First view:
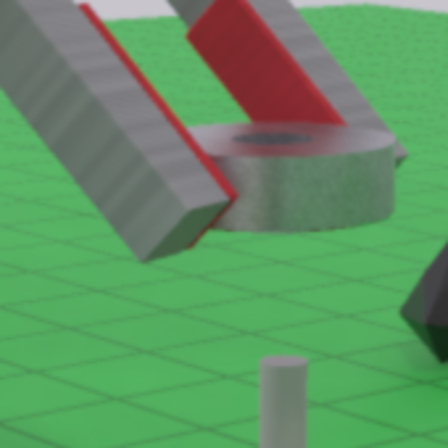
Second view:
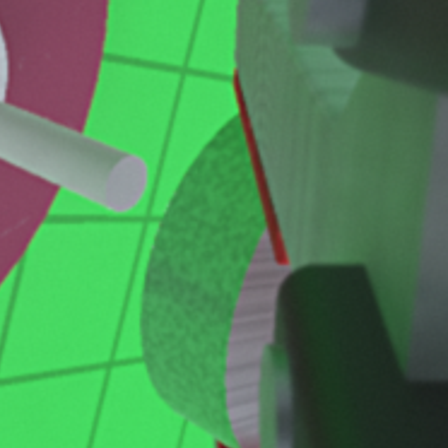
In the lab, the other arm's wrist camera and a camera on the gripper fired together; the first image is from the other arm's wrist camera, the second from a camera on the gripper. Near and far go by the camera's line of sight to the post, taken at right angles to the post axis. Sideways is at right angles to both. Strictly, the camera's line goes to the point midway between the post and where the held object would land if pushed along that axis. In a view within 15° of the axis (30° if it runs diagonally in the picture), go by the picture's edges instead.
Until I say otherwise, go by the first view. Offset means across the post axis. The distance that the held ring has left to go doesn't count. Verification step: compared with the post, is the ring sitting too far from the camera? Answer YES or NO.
YES
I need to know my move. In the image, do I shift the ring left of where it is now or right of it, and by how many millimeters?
Right of it, 1.6 mm
